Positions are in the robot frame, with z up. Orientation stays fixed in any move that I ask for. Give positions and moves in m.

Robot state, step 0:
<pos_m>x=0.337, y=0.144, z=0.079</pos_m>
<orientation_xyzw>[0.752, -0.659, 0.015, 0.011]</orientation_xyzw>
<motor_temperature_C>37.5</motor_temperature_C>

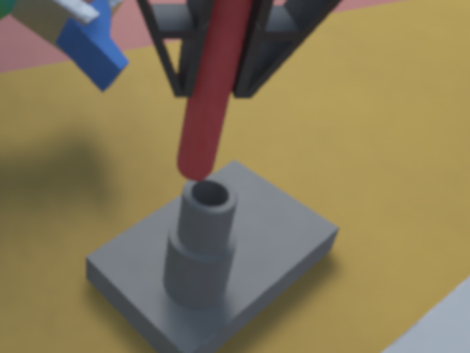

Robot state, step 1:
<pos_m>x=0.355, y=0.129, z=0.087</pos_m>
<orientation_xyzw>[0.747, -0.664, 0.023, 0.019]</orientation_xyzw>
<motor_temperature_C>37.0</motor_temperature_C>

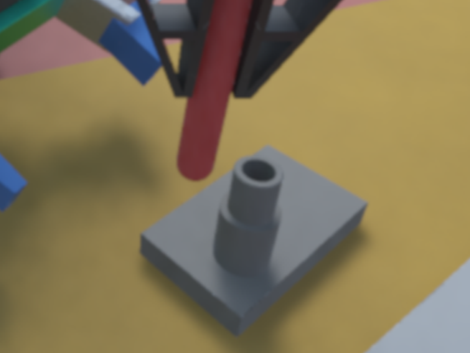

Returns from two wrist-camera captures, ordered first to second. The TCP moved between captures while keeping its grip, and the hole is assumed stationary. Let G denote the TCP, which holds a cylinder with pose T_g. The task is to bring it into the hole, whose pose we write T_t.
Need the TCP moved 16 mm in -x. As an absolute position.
x=0.339, y=0.129, z=0.087
